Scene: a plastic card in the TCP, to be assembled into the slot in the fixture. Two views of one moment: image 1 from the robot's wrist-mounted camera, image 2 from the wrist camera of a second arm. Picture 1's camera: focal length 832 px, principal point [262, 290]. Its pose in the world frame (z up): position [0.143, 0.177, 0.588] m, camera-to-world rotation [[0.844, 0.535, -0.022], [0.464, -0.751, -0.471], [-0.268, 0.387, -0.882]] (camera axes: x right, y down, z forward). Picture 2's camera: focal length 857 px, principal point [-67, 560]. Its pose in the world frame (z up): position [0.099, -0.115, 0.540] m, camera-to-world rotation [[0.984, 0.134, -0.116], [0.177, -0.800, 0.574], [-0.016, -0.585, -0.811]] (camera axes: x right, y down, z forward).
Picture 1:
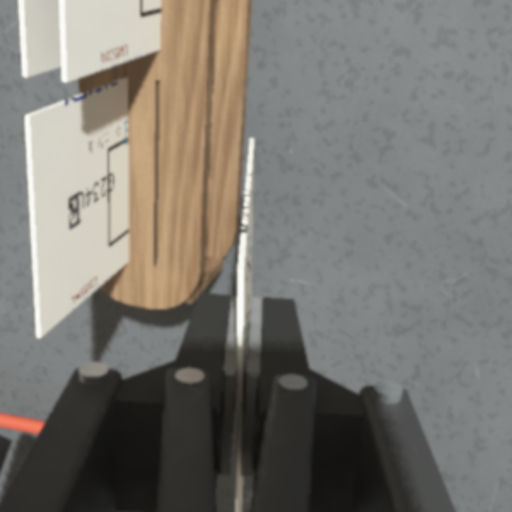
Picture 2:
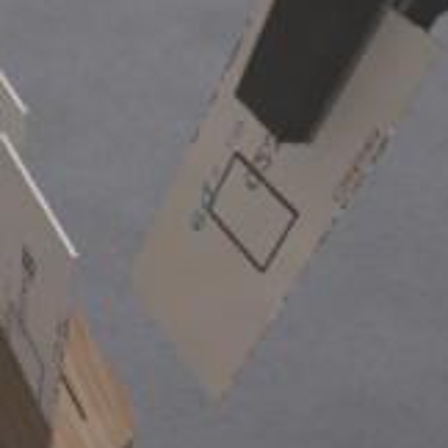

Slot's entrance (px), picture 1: [156, 178]
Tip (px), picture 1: [250, 236]
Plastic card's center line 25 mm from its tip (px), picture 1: [248, 273]
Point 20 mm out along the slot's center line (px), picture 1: [127, 199]
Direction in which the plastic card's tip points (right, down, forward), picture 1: [0.01, -0.42, 0.91]
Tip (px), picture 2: [170, 337]
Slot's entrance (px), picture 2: [51, 355]
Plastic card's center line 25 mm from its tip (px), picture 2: [214, 257]
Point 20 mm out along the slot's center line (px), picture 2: [58, 296]
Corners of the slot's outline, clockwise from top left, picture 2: [20, 299], [24, 298], [86, 417], [81, 418]
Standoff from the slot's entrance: 7 mm
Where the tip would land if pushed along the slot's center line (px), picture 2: [165, 358]
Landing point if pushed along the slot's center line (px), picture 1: [257, 228]
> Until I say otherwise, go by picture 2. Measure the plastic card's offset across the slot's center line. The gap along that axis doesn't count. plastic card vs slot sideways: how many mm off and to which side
31 mm, right
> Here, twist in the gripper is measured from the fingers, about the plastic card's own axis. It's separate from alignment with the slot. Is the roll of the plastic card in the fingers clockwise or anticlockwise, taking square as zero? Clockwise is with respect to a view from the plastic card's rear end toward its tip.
Anticlockwise
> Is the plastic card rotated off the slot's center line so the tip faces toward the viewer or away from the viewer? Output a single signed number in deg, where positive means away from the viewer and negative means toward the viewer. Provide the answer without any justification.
-7
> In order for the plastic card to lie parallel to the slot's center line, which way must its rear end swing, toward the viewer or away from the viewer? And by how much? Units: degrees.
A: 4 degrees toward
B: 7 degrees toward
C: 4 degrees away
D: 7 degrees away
B
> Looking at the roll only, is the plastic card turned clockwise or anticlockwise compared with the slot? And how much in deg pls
3 degrees anticlockwise
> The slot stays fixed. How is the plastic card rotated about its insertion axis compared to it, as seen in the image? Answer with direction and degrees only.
counterclockwise 3 degrees
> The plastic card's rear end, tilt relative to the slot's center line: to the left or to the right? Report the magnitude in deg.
13 degrees right
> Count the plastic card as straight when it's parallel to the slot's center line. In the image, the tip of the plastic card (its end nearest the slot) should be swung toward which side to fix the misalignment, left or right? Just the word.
right
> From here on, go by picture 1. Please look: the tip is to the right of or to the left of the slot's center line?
Right
